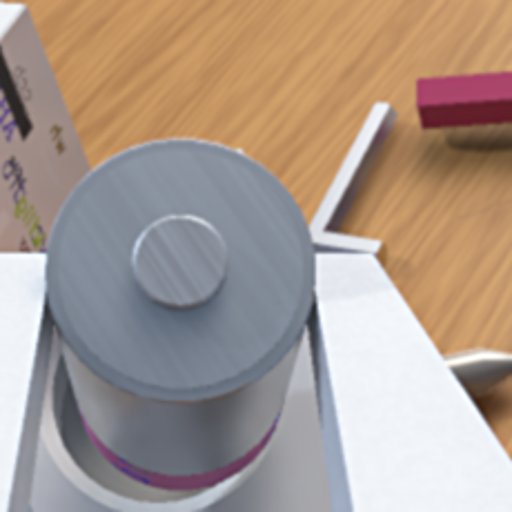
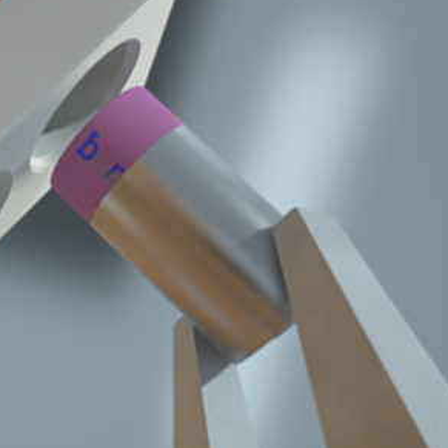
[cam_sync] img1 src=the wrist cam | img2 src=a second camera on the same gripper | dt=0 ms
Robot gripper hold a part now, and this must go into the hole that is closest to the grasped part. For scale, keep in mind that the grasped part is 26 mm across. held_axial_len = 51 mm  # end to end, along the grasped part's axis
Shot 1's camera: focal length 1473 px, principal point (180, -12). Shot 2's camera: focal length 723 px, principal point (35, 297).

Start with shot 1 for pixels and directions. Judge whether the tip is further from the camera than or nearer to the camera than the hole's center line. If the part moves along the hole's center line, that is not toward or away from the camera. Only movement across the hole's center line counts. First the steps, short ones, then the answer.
Shot 1: tip at (180, 383), hole at (158, 387)
Shot 2: tip at (96, 137), hole at (85, 108)
Let g be the gap along the axis, d the offset away from shot 1's camera, and s the offset to the right in shot 1
s ≈ 2.8 mm
In shot 1 it looks 0.1 mm out along the axis: 0.27 g + 0.96 d - 0.03 s = 0.1
In shot 2 it looks 5.1 mm out along the axis: 0.97 g + 0.19 d + 0.16 s = 5.1
Solving: g = 5.0 mm, d = -1.2 mm
So: Nearer
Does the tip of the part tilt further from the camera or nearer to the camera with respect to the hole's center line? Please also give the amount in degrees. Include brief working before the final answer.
If it were straight, the part would be seen about 16° from end-on
It's seen about 13° from end-on
Its back end leans 16 - 13 = 3° nearer to the camera, so its tip points further from the camera
So: Further, 3°
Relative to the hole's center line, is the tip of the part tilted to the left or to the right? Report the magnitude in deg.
Left, 1°
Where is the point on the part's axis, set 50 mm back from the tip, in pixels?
(180, 264)
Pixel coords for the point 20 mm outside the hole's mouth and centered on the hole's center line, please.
(152, 339)
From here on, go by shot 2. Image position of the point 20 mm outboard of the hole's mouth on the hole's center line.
(163, 174)
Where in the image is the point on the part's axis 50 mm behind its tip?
(286, 317)
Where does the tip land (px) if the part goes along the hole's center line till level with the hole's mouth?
(77, 121)
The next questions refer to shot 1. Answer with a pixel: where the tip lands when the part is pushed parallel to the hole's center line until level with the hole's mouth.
(181, 394)
